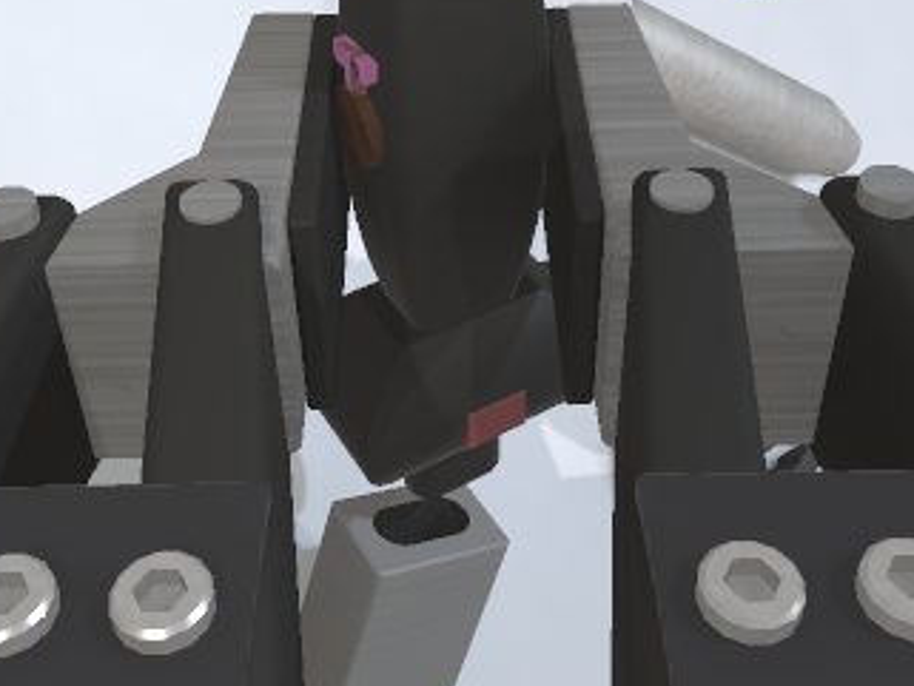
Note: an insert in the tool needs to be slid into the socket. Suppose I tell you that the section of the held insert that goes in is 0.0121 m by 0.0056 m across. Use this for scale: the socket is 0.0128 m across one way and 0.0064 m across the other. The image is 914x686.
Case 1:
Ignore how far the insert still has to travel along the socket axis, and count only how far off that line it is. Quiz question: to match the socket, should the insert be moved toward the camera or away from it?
Toward it
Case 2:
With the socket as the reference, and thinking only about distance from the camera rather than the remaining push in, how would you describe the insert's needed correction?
Closer to the camera
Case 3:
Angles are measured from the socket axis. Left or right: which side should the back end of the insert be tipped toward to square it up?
Right
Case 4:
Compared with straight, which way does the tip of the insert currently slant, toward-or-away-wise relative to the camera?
Away from the camera
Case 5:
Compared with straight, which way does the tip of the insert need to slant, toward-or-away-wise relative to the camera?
Toward the camera
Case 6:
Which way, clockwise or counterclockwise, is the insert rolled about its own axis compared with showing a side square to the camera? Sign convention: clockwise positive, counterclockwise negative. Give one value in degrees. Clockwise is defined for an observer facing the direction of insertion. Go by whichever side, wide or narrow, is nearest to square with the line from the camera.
-30.0
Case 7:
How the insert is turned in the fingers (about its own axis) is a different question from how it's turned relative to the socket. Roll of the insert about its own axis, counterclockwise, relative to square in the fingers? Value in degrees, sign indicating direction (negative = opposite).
30.0
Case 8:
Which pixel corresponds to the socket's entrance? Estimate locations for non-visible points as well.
x=422, y=520
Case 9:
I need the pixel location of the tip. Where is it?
x=452, y=469
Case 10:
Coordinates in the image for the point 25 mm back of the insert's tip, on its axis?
x=448, y=310
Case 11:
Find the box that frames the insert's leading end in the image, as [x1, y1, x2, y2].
[406, 442, 497, 498]
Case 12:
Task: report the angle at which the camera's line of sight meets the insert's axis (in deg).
40.6°
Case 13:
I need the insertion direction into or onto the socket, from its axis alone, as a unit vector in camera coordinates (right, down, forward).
[-0.25, 0.87, 0.43]
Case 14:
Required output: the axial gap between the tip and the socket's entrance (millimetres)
8 mm
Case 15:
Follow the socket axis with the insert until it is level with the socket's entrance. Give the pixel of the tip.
x=435, y=518
